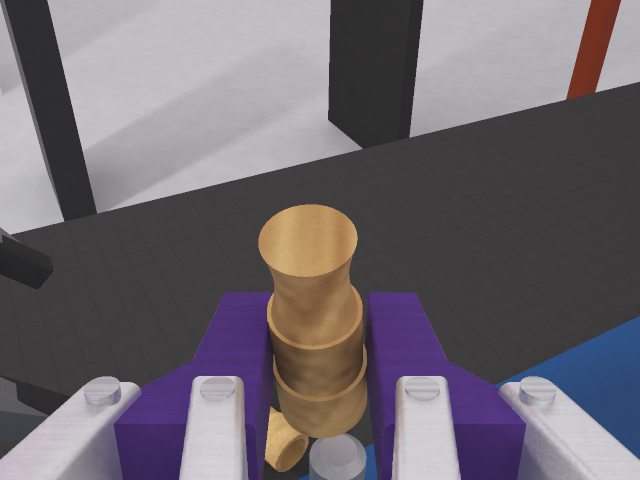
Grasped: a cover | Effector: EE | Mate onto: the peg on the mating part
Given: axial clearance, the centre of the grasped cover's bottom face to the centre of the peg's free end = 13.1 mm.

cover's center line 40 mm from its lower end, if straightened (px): (327, 227)
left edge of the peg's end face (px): (319, 449)
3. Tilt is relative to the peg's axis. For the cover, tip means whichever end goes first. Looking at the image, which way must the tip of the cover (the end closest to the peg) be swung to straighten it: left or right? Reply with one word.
left
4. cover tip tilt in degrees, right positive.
3
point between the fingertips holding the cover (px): (319, 329)
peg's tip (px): (338, 449)
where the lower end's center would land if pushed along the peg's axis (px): (322, 440)
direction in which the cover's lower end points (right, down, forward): [0.05, 0.68, 0.73]
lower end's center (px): (323, 397)
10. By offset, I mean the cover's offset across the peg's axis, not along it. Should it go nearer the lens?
Yes
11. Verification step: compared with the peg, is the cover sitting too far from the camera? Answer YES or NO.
YES
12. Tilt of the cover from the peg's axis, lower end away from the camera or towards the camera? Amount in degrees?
away, 11°
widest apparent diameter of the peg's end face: 38 px
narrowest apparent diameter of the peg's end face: 32 px
